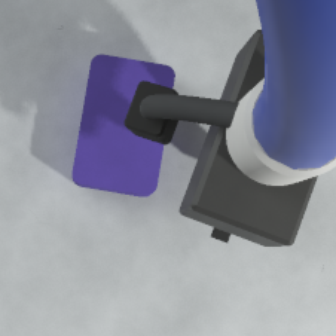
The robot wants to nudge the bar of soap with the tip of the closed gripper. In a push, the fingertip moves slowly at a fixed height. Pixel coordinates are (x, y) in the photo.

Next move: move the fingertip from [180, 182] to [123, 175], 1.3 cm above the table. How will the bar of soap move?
It slides, and turns clockwise by about 30° (seen from above).
